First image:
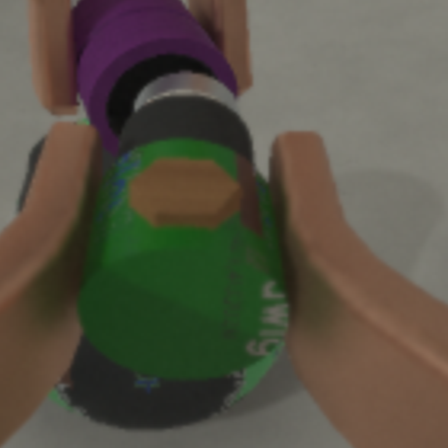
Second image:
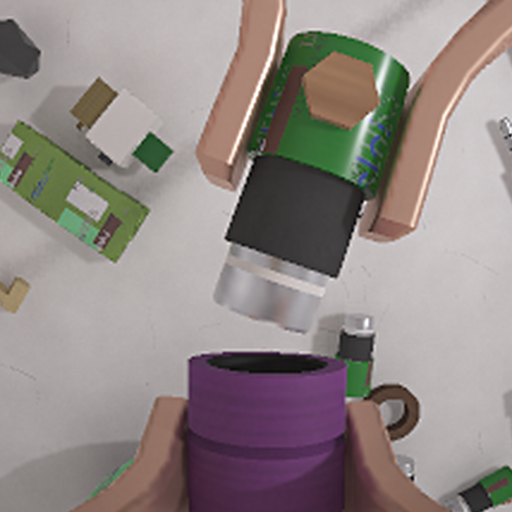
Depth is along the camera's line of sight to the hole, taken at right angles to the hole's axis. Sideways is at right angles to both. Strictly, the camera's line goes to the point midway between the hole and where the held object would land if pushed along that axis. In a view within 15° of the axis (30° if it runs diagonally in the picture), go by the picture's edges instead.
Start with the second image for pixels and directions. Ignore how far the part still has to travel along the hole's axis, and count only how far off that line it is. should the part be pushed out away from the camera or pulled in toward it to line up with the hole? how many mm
pushed out away from the camera, 2 mm
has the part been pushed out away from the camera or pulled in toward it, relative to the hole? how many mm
pulled in toward the camera, 2 mm
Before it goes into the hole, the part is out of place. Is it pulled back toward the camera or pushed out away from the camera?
Pulled back
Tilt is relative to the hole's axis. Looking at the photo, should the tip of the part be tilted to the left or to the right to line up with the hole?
To the right.
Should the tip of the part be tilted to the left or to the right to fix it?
The tip should be tilted to the right.
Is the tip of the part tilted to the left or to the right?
The tip is tilted to the left.
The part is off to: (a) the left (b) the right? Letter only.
a
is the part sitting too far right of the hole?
no
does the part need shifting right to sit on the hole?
yes
